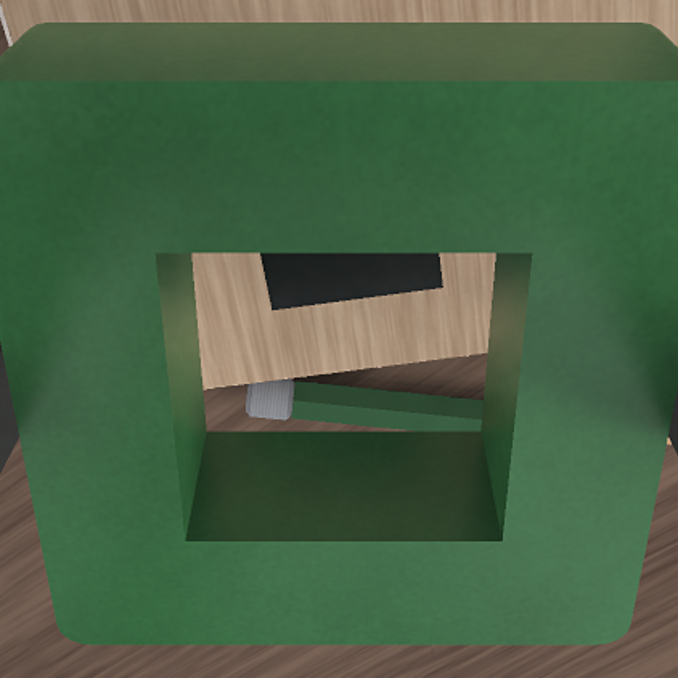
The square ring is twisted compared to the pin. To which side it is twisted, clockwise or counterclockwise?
Clockwise
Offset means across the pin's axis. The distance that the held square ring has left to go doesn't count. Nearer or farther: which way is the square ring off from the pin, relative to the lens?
Nearer
